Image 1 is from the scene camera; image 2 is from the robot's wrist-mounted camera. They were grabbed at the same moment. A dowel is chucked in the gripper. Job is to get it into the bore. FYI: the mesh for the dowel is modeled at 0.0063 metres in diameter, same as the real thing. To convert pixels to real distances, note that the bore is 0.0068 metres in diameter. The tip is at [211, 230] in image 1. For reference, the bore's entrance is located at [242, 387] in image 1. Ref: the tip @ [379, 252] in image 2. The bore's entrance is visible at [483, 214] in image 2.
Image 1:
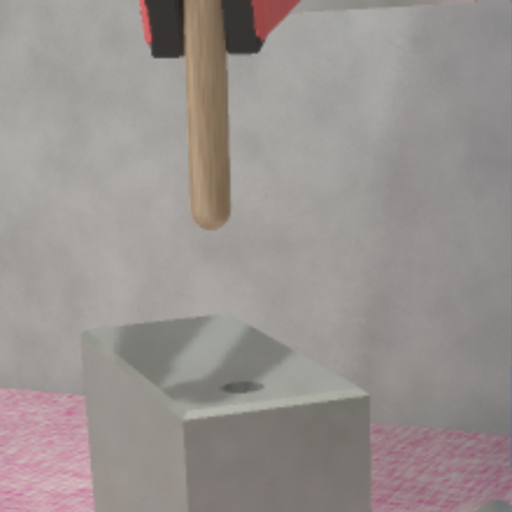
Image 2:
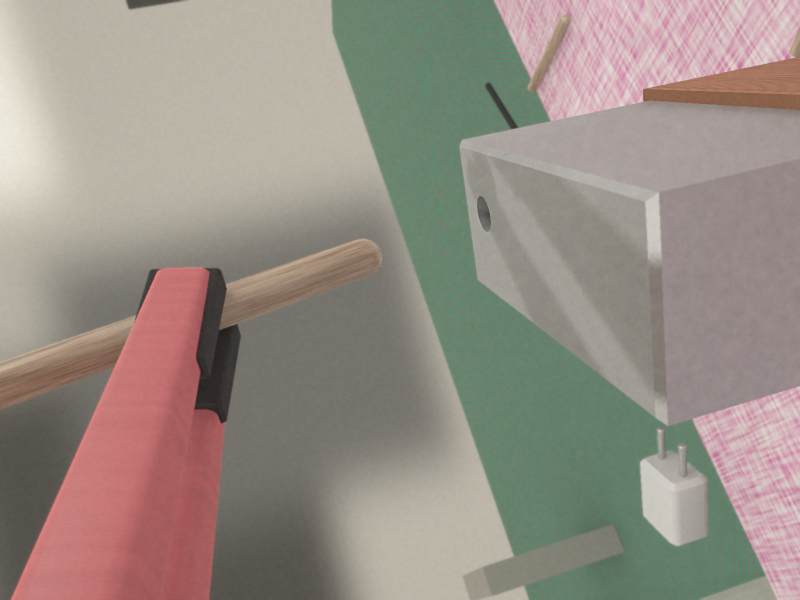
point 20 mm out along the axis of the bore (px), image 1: [236, 255]
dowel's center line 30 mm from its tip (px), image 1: [205, 24]
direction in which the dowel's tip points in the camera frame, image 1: [0.03, 0.98, 0.20]
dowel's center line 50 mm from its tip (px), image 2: [70, 360]
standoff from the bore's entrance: 22 mm
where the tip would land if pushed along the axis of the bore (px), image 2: [504, 222]
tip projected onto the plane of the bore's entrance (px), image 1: [218, 373]
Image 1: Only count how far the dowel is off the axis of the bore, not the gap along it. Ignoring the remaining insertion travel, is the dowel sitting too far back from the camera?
Yes.
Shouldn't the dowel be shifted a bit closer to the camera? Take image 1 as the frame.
Yes
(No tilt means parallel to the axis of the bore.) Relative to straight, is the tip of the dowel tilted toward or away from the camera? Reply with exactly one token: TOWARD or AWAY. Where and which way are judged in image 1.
TOWARD
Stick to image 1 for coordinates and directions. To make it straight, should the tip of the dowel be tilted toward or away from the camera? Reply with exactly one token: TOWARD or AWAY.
AWAY
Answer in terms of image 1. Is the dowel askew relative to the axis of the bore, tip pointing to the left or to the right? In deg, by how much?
left, 1°
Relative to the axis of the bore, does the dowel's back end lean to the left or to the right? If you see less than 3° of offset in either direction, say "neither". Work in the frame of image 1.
neither
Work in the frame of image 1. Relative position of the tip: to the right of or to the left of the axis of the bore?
left
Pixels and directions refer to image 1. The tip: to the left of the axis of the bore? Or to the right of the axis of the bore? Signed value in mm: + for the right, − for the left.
-4
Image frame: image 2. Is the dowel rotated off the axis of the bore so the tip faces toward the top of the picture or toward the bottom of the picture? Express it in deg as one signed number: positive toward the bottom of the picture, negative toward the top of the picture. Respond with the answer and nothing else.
-6
